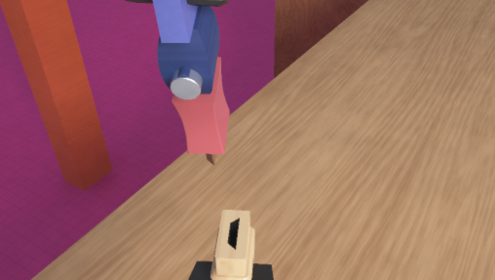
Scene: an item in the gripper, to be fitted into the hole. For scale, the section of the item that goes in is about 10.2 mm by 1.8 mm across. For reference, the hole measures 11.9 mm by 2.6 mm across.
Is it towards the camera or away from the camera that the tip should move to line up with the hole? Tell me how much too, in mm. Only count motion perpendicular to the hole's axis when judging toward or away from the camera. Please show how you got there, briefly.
Tip at (213, 148), hole at (233, 233)
Gap along the axis ≈ 31.8 mm
Pushed straight in, it lands at (218, 240)
Its miss has a component of 6.4 px towards the camera
Scale that way ≈ 2.8 px/mm
Offset = 6.4 / 2.8 = 2.3 mm
Answer: Away, 2.3 mm
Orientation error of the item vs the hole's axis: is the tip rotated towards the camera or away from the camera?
Away
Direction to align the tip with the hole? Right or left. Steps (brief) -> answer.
Tip at (213, 148), hole at (233, 233)
Gap along the axis ≈ 31.8 mm
Pushed straight in, it lands at (218, 240)
Its miss has a component of 15.4 px left
Scale that way ≈ 3.66 px/mm
Offset = 15.4 / 3.66 = 4.2 mm
Answer: Right
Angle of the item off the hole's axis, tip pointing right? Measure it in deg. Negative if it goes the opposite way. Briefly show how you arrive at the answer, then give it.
Tip at (213, 148)
30 mm back along its center line: (189, 43)
If it were straight, that would be at (206, 22)
The difference has a component of 16.3 px left
At about 5.56 px/mm, that's 16.3 / 5.56 = 2.9 mm
Its rear end leans asin(2.9 / 30) = 6° that way, so its tip points right
Answer: 6
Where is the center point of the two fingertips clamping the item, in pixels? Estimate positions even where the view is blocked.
(174, 4)
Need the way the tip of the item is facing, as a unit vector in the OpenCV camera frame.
[0.03, 0.61, 0.79]
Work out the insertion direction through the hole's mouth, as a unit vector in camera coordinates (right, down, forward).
[-0.04, 0.78, 0.62]
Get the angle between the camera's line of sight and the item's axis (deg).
39°
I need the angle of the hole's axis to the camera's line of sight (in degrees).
41°
